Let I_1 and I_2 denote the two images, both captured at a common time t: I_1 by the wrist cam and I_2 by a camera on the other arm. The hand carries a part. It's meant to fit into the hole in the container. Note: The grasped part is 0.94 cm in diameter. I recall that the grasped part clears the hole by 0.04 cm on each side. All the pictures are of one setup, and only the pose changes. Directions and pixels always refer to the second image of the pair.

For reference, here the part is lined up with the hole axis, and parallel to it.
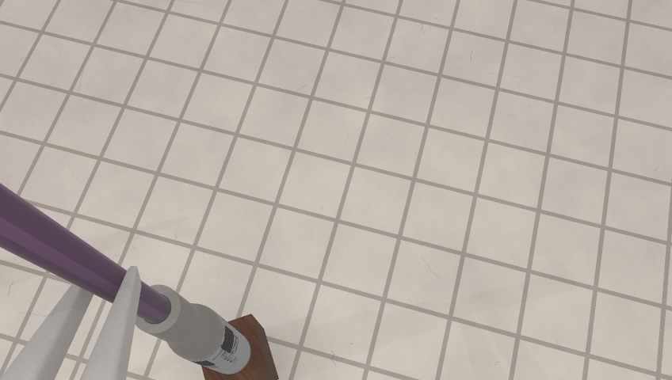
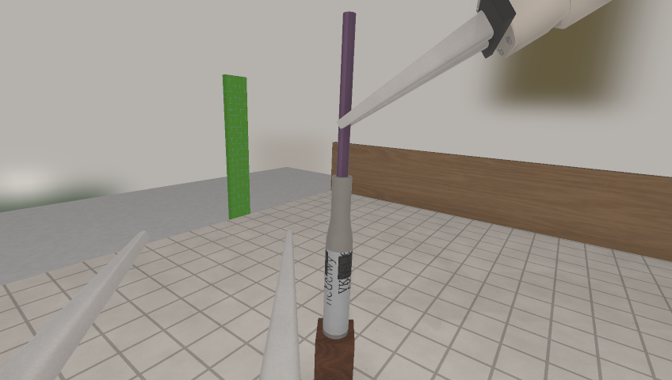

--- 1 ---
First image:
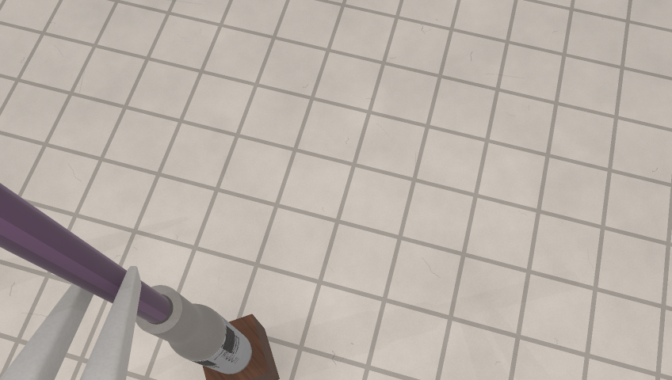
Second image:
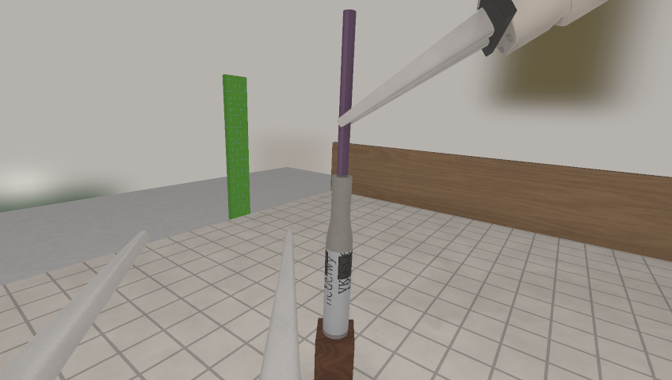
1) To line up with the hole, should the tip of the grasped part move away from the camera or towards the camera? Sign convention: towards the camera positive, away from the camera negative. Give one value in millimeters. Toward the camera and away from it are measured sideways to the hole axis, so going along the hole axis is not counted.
-0.3
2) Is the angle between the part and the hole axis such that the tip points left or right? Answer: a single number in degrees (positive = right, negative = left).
0.0
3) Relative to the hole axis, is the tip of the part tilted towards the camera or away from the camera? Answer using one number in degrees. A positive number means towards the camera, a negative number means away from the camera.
0.0
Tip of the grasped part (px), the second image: [342, 174]
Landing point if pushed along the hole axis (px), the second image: [342, 176]

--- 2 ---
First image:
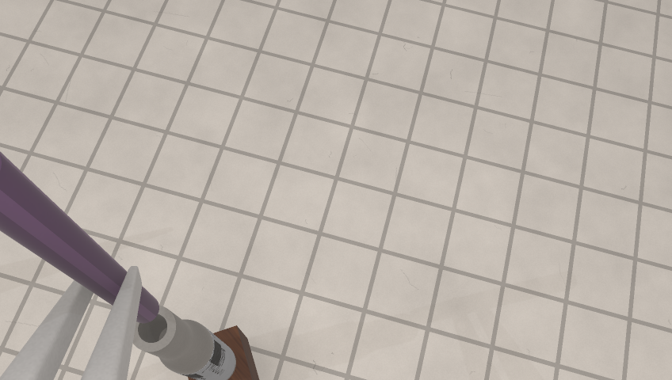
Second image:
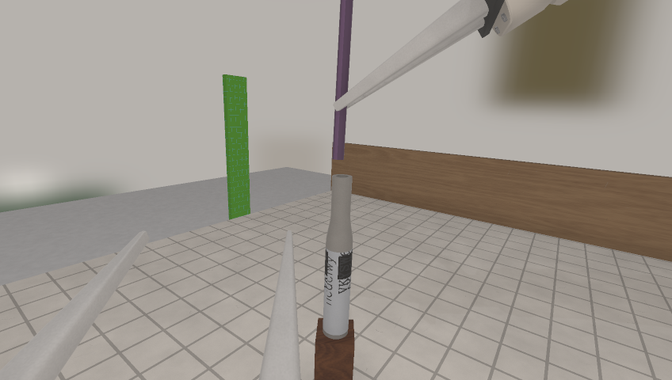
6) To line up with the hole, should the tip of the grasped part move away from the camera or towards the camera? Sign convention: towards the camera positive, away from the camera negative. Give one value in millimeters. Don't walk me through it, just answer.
1.7
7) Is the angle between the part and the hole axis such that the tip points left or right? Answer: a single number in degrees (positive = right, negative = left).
-0.8
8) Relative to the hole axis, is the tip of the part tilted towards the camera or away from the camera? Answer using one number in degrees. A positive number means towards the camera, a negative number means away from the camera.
2.6
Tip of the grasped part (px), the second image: [337, 159]
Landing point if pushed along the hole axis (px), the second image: [337, 175]

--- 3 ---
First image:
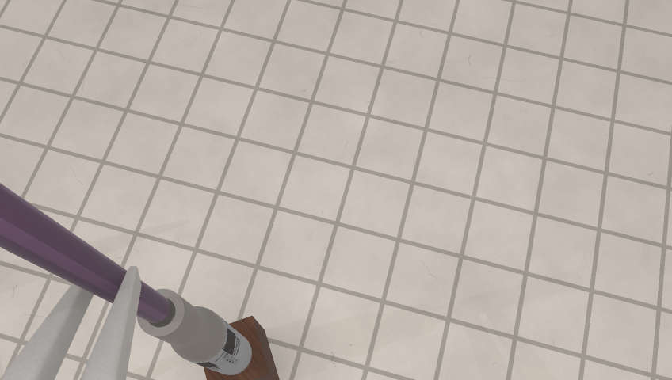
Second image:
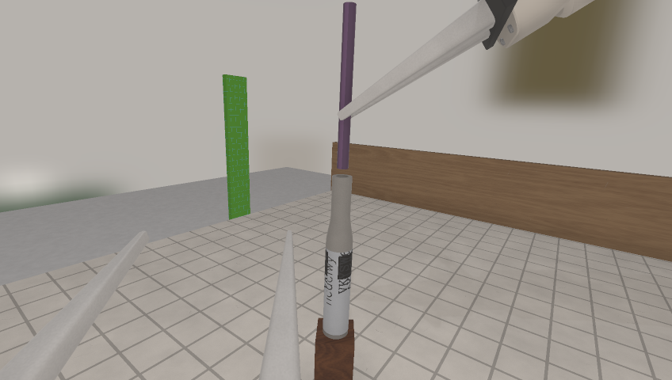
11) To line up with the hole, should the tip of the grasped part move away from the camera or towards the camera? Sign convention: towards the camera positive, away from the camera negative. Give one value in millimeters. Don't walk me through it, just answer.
0.2
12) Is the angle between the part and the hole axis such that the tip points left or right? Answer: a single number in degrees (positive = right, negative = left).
0.0
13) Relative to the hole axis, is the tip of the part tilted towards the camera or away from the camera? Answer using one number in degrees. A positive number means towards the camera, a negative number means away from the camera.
0.0
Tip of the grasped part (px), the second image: [342, 168]
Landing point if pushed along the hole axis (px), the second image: [342, 176]

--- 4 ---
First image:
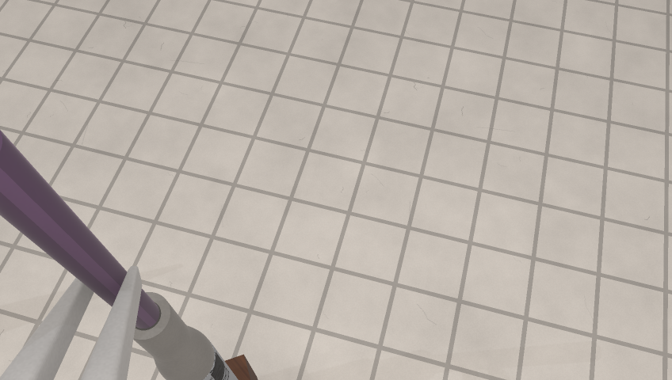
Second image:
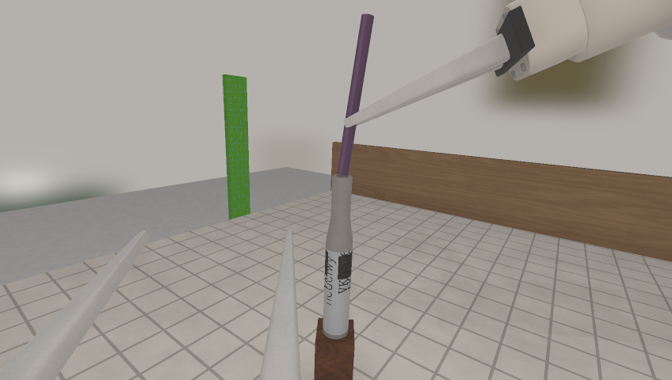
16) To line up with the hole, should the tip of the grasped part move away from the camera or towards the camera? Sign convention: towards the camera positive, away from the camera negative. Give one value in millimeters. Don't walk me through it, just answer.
0.1
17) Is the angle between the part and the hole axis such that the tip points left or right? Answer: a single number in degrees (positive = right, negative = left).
-6.5
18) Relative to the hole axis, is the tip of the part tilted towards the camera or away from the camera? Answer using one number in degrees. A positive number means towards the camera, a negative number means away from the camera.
2.7
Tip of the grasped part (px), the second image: [342, 174]
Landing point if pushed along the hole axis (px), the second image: [342, 176]

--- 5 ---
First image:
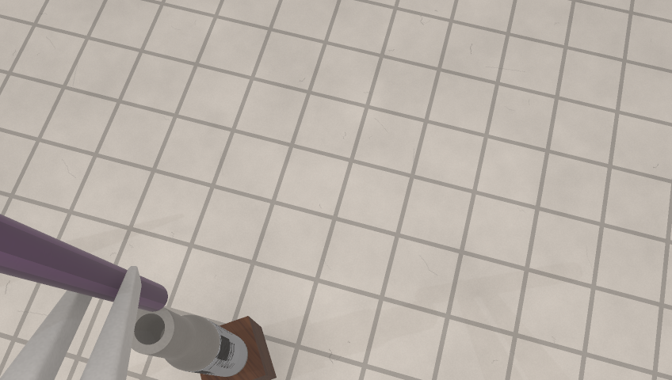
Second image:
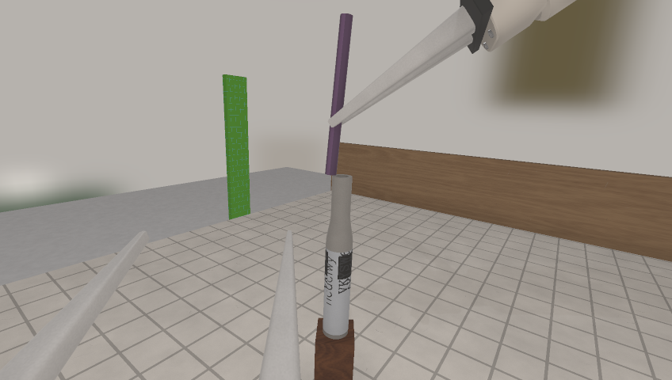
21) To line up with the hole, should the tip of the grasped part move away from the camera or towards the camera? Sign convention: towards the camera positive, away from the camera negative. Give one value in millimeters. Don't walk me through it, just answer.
3.9
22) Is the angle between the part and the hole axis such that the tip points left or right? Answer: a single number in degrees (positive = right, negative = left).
-3.6
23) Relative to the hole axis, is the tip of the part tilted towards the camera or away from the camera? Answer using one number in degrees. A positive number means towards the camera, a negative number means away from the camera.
0.3
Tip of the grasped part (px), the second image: [330, 174]
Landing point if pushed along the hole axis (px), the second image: [330, 174]
